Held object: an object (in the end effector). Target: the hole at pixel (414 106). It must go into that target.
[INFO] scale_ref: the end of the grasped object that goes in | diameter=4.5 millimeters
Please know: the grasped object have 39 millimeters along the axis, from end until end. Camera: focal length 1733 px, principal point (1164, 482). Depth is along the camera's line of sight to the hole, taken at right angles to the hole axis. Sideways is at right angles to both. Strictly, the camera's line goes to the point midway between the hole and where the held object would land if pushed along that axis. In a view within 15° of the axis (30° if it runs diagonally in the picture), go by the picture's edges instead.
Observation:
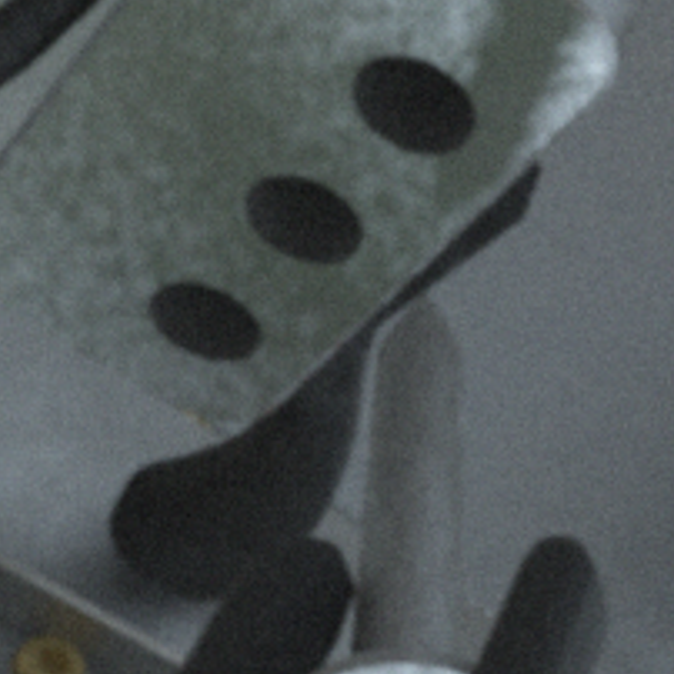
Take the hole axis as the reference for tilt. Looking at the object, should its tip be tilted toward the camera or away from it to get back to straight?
toward
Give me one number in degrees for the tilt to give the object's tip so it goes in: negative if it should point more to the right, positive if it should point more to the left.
-9°
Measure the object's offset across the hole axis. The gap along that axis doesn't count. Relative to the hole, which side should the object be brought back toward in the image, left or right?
Left
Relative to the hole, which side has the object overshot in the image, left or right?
Right
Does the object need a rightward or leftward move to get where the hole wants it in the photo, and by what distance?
Leftward, 5 mm
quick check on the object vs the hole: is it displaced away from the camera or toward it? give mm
away from the camera, 8 mm
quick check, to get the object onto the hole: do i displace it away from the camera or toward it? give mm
toward the camera, 8 mm
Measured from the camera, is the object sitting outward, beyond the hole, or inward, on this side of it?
Outward
